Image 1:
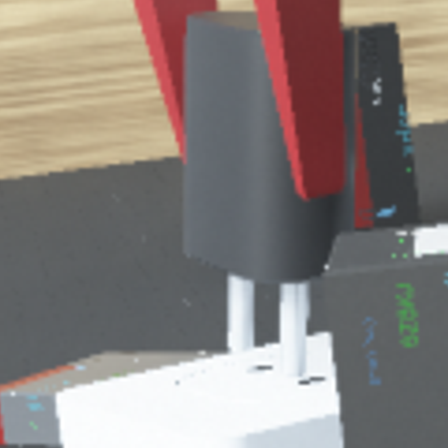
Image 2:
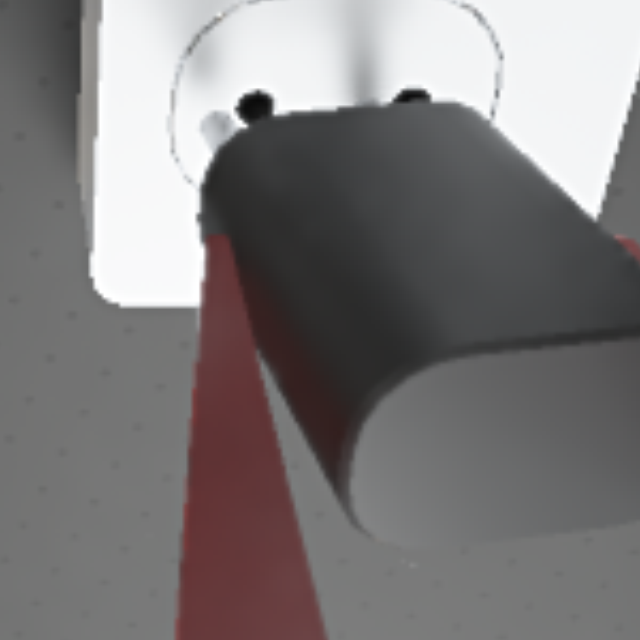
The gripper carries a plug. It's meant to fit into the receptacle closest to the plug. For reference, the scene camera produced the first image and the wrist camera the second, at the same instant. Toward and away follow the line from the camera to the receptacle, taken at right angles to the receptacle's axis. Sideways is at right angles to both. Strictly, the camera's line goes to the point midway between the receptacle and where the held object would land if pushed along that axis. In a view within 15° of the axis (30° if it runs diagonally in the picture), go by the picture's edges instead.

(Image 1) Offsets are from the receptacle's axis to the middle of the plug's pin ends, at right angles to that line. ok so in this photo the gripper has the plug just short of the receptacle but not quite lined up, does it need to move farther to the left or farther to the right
farther to the right

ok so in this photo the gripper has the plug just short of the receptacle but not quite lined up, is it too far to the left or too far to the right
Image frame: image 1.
too far to the left

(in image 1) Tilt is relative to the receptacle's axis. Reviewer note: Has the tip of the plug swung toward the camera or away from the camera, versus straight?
The tip has swung 4° away from the camera.

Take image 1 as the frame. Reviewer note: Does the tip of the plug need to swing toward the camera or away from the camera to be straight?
The tip needs to swing 4° toward the camera.

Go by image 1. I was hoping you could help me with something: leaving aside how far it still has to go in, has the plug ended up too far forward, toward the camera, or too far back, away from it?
back

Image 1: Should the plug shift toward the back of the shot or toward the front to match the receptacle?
Toward the front

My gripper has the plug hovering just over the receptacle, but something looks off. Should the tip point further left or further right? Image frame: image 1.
Further right.

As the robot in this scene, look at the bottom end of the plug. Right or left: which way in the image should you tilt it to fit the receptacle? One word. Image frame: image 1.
right

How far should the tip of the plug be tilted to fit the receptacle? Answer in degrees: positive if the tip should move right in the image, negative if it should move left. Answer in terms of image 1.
+8°
